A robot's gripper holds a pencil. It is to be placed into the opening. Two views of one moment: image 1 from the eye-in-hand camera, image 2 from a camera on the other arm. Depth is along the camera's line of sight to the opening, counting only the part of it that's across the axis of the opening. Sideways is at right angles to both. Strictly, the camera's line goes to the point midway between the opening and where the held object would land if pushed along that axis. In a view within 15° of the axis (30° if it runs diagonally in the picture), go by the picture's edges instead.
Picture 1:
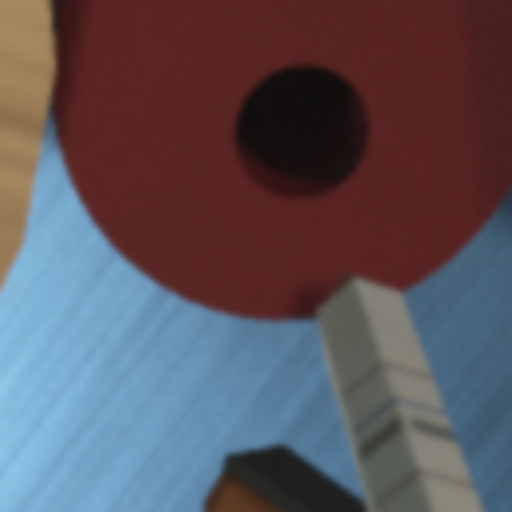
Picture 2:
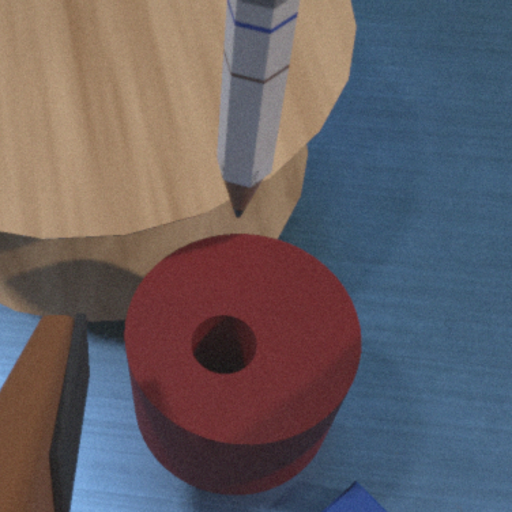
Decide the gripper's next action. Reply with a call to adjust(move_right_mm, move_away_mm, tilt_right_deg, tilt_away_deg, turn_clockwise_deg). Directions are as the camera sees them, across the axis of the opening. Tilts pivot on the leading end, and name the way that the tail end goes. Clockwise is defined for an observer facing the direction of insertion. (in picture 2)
adjust(0.0, -0.1, 0, 0, 0)
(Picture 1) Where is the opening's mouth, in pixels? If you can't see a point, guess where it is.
(301, 132)
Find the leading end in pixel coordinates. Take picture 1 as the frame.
(346, 276)
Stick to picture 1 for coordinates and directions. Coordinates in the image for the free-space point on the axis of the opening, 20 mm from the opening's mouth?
(322, 198)
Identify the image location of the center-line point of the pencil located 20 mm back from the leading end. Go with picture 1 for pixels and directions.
(376, 366)
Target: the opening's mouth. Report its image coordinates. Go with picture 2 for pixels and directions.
(223, 344)
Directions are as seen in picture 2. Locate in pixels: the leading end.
(238, 216)
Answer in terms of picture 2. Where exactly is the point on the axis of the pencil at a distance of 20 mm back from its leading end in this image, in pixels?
(249, 116)
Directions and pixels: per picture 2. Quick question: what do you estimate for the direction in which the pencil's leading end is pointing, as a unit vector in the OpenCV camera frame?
[0.02, 0.46, 0.89]
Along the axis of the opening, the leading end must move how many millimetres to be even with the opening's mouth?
41 mm
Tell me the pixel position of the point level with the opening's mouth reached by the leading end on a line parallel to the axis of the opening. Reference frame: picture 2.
(224, 343)
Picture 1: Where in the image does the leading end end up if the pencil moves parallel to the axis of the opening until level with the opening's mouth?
(300, 131)
